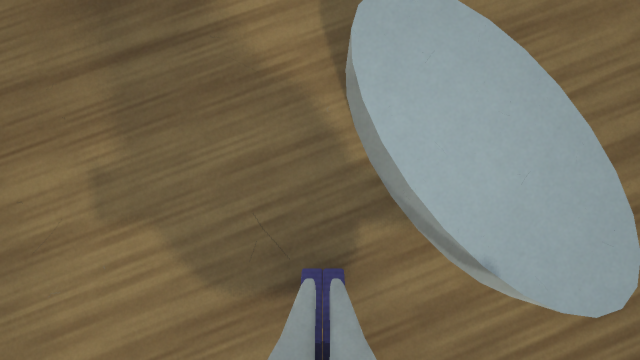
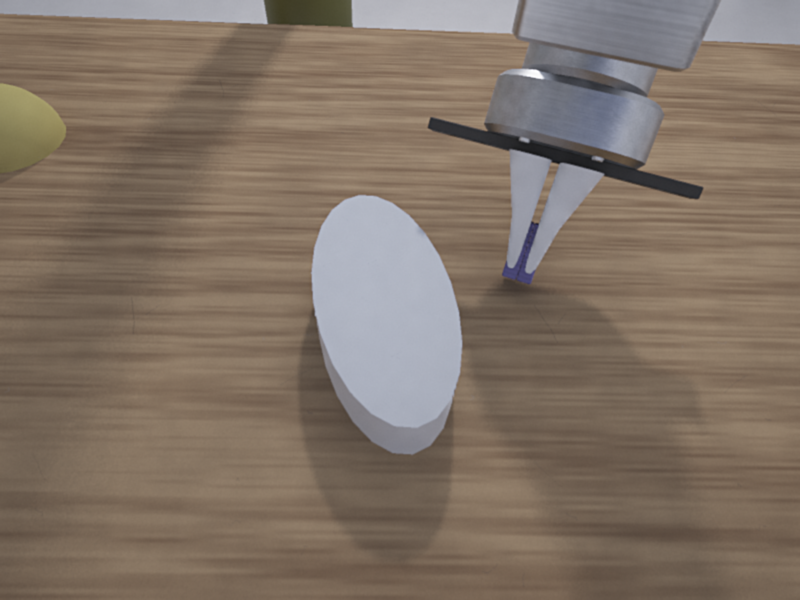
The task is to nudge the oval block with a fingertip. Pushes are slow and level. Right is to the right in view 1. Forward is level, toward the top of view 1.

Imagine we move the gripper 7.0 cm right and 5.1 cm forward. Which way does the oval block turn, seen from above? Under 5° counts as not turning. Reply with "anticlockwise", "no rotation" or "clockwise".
anticlockwise

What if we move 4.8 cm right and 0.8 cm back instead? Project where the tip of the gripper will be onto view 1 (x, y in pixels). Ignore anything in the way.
(451, 307)
